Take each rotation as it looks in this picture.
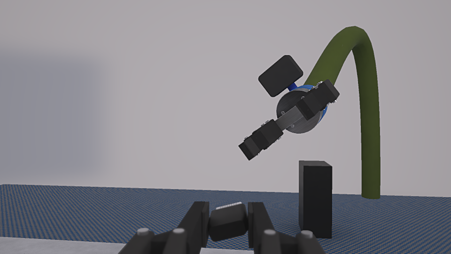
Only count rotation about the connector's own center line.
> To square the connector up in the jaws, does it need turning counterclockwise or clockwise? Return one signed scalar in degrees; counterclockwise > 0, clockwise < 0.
-14
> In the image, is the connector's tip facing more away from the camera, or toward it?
away
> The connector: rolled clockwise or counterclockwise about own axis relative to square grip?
counterclockwise
